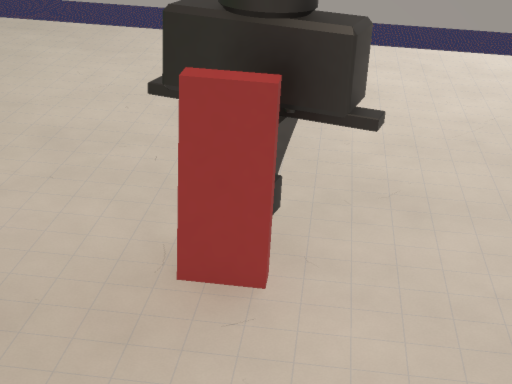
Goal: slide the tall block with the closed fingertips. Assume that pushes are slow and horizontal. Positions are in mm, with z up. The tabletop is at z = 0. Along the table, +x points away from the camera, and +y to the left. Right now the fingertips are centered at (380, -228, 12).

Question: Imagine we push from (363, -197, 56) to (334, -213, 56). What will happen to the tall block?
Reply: It starts to tip over.
